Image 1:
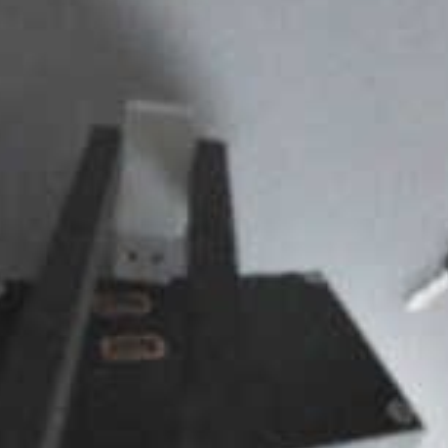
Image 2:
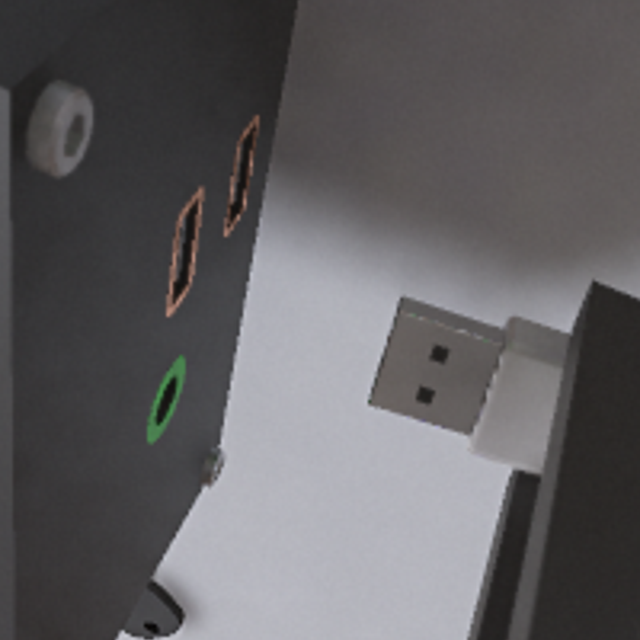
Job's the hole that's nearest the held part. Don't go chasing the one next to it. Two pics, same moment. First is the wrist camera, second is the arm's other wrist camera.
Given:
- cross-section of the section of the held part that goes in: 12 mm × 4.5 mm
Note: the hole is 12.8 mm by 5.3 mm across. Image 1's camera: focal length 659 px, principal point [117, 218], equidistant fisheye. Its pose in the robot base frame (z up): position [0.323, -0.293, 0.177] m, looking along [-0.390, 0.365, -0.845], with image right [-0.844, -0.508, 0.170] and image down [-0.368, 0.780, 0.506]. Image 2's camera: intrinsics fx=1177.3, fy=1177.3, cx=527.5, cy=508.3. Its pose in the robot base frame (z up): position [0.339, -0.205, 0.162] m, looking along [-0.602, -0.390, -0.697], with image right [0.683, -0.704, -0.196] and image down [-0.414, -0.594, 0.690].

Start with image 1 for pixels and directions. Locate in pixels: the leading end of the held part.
[142, 276]
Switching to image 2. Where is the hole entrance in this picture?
[184, 253]
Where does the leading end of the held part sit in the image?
[384, 350]
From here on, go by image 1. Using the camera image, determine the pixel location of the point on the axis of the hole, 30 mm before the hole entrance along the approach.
[146, 244]
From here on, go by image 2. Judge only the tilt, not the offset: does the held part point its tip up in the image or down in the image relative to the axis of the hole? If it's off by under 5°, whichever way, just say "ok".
ok
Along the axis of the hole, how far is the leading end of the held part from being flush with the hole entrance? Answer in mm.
24.7 mm
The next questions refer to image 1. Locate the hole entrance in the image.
[132, 347]
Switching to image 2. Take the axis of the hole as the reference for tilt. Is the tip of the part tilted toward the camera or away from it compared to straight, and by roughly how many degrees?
Toward the camera, 5.7°
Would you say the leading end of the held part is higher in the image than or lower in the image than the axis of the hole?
lower
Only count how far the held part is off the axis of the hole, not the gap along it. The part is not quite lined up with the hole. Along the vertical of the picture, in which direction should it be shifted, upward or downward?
Upward
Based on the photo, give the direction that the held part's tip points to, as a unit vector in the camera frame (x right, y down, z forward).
[-0.94, -0.29, -0.18]
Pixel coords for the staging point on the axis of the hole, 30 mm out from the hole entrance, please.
[437, 351]
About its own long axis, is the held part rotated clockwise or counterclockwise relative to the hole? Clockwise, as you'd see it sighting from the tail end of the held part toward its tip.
clockwise
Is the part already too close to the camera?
Yes
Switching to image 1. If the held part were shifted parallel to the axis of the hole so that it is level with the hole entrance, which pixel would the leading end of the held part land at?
[131, 360]
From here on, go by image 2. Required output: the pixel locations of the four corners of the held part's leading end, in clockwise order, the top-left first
[401, 294], [397, 309], [367, 405], [371, 387]
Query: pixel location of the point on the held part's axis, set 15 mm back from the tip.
[513, 391]
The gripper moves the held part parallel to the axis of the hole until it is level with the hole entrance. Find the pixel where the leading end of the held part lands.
[168, 267]
